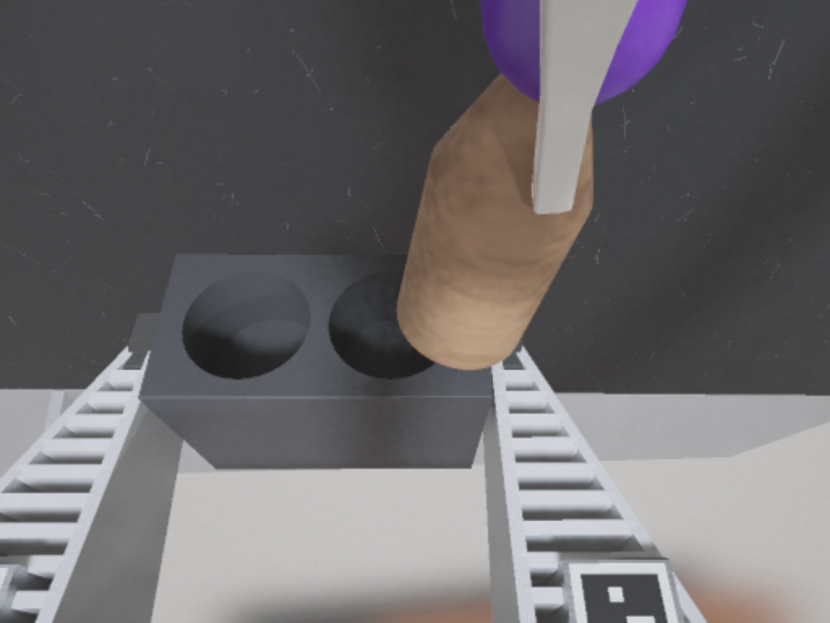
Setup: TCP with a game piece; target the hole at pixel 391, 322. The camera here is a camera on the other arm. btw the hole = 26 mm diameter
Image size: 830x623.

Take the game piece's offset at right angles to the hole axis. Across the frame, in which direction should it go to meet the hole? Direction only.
left
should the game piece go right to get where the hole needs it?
no
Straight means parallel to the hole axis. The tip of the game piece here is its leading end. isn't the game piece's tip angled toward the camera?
yes
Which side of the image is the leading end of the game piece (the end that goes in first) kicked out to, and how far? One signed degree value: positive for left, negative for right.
10°
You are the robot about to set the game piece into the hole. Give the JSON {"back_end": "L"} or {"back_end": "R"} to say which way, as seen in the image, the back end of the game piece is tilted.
{"back_end": "R"}
